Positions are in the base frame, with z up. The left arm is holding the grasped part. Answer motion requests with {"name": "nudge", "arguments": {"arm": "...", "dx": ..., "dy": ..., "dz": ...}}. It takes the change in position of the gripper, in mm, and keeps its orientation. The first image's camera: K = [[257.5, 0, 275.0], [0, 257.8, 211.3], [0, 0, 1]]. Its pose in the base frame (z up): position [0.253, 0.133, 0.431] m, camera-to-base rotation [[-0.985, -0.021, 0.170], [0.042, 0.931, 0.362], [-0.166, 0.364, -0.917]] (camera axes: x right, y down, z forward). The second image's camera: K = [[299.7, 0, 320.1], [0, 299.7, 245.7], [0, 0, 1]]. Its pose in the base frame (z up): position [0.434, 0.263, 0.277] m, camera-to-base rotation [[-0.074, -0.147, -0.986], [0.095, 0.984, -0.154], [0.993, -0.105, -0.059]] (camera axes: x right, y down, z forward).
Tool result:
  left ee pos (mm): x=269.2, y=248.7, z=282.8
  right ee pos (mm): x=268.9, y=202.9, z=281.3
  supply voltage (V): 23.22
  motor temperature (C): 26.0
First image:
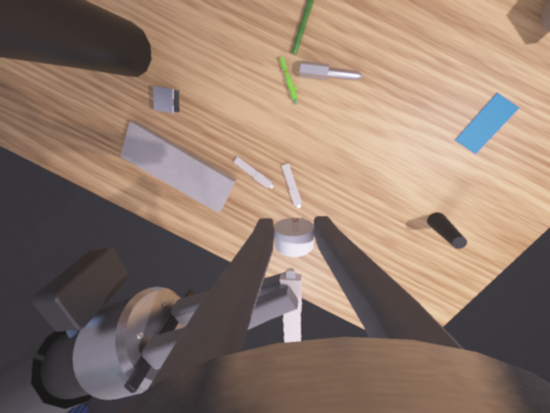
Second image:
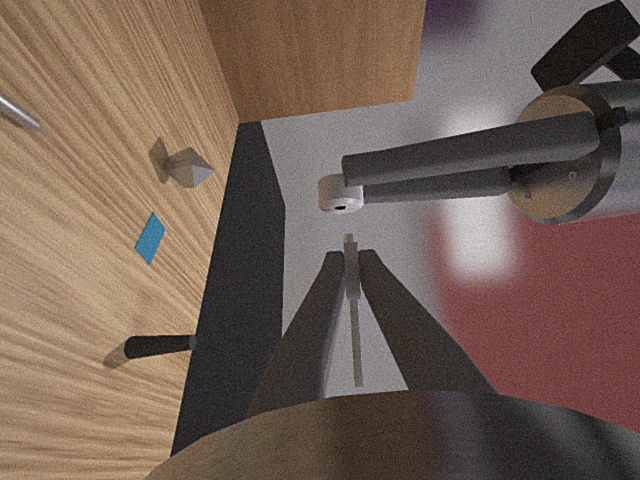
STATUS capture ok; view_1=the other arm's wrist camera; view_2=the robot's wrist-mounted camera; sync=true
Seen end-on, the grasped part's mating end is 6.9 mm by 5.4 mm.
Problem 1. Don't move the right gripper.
{"name": "nudge", "arguments": {"arm": "right", "dx": 0.0, "dy": 0.0, "dz": 0.0}}
